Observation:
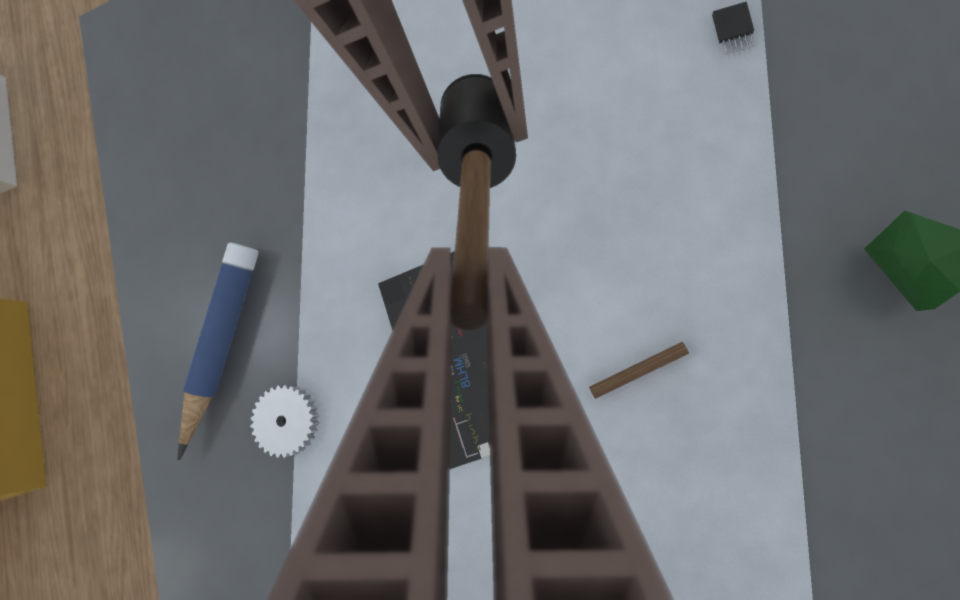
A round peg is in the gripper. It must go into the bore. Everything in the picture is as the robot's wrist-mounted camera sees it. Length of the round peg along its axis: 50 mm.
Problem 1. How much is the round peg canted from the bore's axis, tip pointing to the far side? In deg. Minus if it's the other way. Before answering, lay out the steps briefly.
If it were straight, the round peg would be seen about 32° from end-on
It's seen about 32° from end-on
Its back end leans 32 - 32 = 0°
Answer: 0
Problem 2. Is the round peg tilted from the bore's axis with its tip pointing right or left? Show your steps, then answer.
Tip at [476, 163]
30 mm back along its center line: [472, 245]
If it were straight, that would be at [479, 245]
The difference has a component of 6.9 px left
At about 5.07 px/mm, that's 6.9 / 5.07 = 1.4 mm
Its back end leans asin(1.4 / 30) = 3° that way, so its tip points right
Answer: Right
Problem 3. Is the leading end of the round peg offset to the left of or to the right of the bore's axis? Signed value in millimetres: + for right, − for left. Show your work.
Tip at [476, 163], bore at [476, 157]
Gap along the axis ≈ 10.2 mm
Pushed straight in, it lands at [475, 140]
Its miss has a component of 0.5 px left
Scale that way ≈ 4.0 px/mm
Offset = 0.5 / 4.0 = 0.1 mm
Answer: -0.1
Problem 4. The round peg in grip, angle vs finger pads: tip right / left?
Right
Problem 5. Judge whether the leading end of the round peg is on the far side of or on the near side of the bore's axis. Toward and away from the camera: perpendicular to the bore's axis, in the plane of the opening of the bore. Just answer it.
Near side
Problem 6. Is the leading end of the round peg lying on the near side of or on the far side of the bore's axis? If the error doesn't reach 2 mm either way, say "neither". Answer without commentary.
Near side
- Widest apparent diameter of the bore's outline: 29 px
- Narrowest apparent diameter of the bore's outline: 26 px
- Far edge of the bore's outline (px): [477, 169]
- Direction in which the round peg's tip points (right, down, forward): [0.02, -0.71, 0.71]
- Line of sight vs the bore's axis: 31°
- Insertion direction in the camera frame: [-0.02, -0.71, 0.70]
